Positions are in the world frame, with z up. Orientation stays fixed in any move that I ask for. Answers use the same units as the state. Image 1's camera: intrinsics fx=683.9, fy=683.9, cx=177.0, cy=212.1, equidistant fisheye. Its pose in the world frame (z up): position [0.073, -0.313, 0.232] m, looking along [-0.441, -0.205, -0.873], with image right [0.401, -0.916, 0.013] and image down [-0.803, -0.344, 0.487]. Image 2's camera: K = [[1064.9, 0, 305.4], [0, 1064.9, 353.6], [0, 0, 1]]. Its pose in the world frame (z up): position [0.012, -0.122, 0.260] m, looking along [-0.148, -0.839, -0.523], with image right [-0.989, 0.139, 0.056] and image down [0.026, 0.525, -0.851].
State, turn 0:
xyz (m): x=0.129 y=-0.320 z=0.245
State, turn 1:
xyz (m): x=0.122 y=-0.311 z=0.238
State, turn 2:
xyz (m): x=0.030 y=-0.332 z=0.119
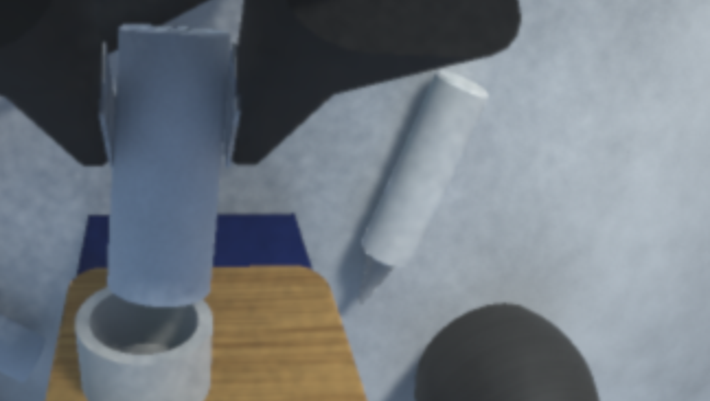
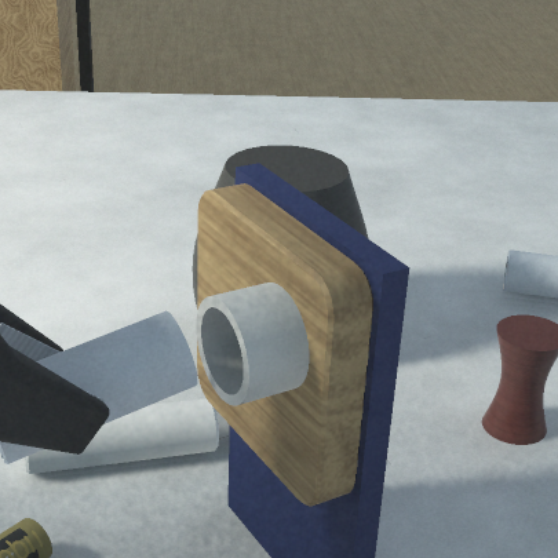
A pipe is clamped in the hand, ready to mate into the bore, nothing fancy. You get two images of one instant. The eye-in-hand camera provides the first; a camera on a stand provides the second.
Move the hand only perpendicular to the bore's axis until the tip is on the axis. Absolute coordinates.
x=0.029 y=-0.329 z=0.117
